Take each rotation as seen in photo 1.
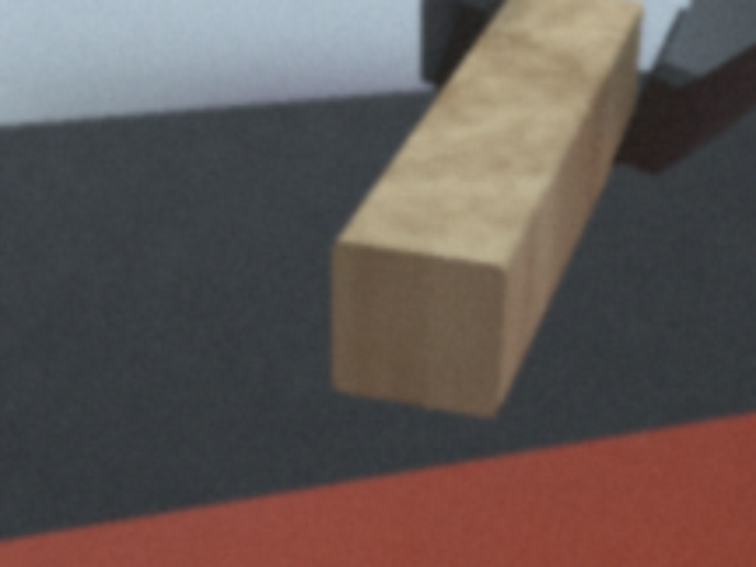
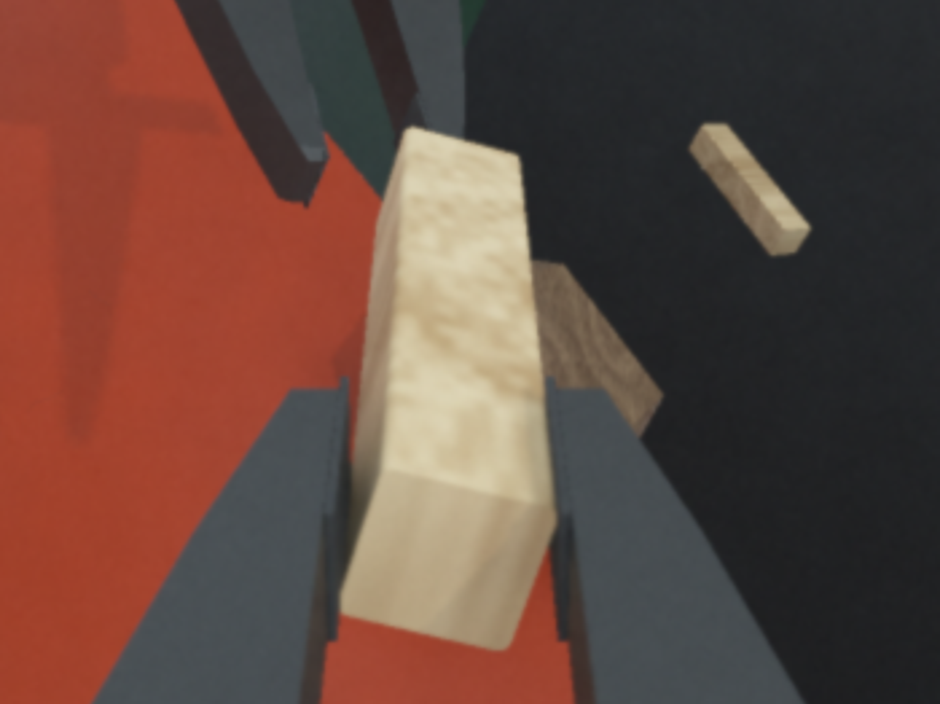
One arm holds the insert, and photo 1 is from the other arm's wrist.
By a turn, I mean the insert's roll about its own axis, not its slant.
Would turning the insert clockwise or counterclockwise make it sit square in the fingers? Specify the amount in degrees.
16 degrees clockwise

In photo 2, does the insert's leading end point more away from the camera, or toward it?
Away
